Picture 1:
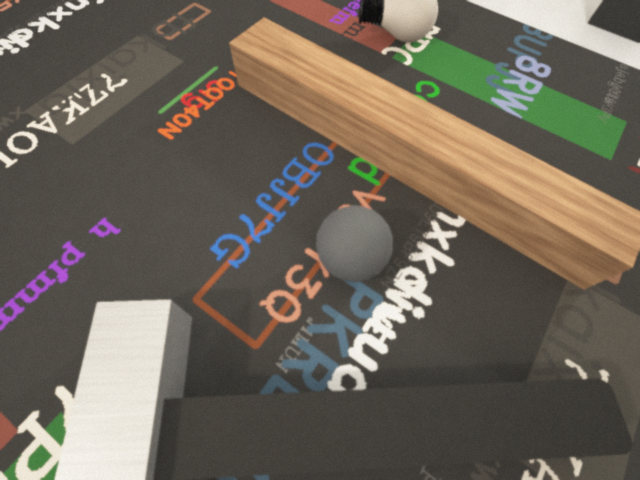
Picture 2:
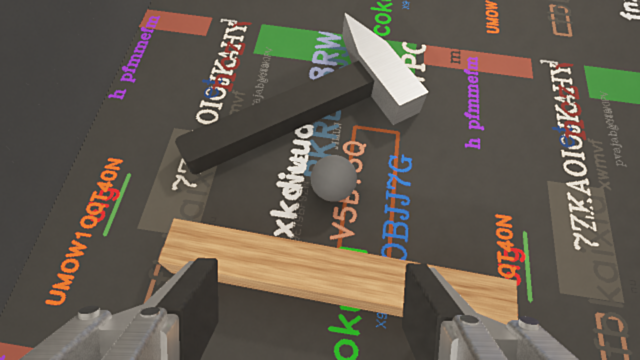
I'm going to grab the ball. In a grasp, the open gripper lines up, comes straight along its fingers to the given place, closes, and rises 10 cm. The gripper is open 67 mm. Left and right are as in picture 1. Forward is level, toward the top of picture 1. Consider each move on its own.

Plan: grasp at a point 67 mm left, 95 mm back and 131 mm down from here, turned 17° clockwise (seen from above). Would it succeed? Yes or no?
No

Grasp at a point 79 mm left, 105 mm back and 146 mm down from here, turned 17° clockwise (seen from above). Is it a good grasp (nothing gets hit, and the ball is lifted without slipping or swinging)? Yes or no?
Yes

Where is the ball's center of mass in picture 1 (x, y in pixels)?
[354, 243]

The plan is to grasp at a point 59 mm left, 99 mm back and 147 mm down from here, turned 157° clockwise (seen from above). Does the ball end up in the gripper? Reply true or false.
true

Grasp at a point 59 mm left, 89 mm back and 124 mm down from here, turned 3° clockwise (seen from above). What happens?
The fingers miss it, and close on air.

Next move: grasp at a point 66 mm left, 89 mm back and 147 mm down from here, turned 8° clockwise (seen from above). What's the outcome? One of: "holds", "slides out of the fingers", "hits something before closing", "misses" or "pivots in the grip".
holds

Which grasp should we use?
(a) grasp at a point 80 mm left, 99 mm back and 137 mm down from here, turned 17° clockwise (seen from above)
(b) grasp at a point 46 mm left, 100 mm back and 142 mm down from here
(a)

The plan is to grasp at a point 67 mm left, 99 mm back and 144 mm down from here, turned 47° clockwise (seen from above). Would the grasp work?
Yes

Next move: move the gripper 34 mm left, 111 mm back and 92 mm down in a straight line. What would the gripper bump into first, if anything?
Nothing

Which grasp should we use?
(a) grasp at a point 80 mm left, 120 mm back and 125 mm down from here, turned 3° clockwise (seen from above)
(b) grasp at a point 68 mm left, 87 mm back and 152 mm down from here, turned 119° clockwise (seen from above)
(b)
